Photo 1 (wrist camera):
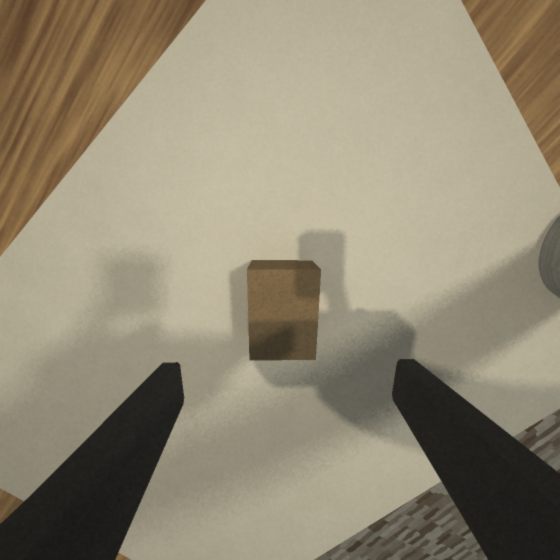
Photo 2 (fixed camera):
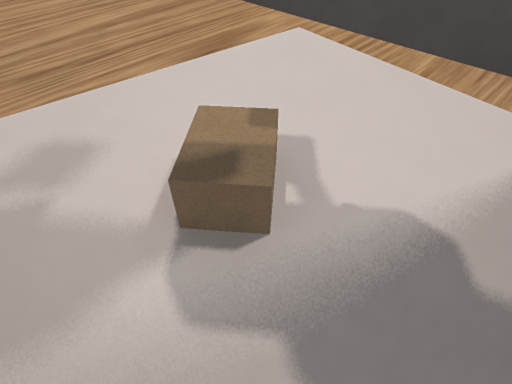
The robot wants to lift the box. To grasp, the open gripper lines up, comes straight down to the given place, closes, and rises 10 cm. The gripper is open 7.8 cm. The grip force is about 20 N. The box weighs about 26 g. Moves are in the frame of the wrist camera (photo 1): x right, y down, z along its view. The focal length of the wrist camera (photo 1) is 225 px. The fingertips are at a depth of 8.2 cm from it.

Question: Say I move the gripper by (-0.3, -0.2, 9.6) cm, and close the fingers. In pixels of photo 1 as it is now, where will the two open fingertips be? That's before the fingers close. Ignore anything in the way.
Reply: (231, 323) and (329, 323)

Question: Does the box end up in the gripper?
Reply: Yes
